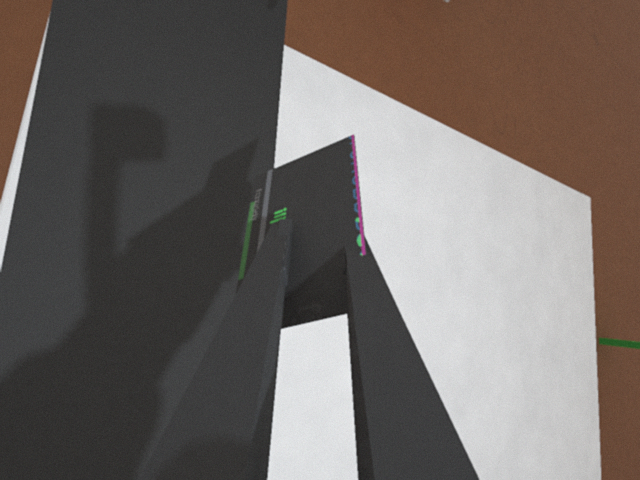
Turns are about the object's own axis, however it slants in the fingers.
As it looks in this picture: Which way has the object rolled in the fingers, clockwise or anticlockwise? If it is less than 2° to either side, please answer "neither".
Anticlockwise
